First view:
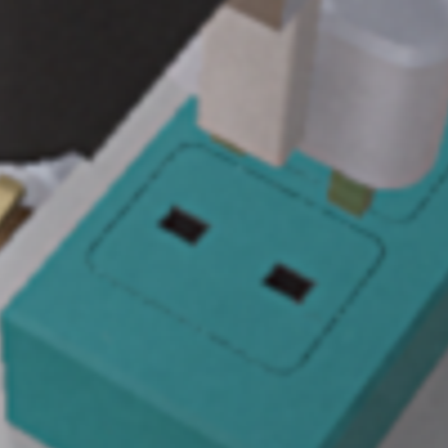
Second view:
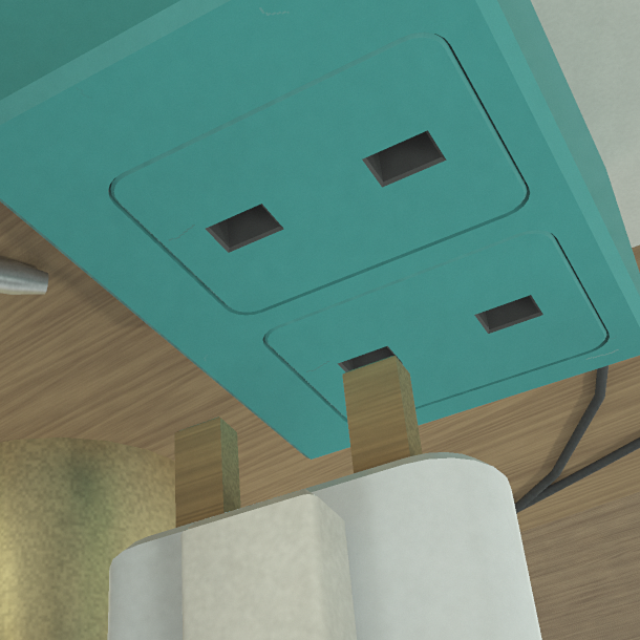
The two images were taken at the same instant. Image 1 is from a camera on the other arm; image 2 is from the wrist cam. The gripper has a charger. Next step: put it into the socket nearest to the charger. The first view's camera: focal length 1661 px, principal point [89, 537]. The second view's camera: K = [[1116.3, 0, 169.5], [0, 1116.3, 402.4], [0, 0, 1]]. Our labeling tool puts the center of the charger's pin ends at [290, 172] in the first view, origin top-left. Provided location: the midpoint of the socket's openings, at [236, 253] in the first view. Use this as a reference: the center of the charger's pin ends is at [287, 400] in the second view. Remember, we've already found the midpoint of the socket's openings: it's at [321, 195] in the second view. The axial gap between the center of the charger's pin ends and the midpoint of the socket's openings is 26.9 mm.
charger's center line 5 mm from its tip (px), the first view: [293, 153]
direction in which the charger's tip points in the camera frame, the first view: [0.03, 0.42, 0.91]
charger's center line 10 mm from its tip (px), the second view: [293, 476]
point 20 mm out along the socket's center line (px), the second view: [340, 327]
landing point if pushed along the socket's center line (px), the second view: [267, 219]
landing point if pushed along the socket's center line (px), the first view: [273, 273]
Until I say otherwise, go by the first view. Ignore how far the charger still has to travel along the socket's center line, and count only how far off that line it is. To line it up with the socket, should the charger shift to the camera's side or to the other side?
the other side
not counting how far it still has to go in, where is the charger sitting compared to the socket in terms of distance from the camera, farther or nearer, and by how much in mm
nearer, 3.2 mm
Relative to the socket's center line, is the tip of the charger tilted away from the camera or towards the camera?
away
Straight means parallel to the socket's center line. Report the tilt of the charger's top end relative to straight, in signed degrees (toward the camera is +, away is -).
+3°
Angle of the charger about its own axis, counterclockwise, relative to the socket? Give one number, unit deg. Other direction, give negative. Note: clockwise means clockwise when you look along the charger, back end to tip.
0
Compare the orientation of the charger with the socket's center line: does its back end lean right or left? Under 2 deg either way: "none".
none
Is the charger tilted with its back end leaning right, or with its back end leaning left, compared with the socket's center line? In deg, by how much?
1 deg left
